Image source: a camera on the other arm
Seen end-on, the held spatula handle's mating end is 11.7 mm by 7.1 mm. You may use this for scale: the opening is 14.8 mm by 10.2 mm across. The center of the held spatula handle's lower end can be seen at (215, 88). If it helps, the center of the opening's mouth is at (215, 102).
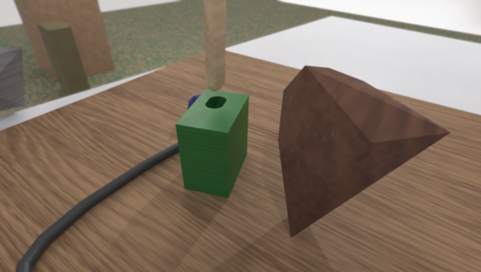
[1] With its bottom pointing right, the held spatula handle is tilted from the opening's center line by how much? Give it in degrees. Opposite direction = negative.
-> -1
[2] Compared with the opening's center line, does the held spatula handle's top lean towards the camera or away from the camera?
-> towards
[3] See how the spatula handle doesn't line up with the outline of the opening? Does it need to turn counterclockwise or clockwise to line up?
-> counterclockwise
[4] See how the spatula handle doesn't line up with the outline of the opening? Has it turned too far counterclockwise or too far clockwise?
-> clockwise
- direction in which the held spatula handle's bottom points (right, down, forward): [-0.04, 0.77, 0.63]
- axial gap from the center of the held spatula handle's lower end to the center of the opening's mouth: 0.83 cm
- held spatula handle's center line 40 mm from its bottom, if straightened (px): (212, 8)
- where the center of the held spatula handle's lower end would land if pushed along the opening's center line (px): (216, 102)
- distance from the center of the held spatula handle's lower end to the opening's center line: 0.02 cm
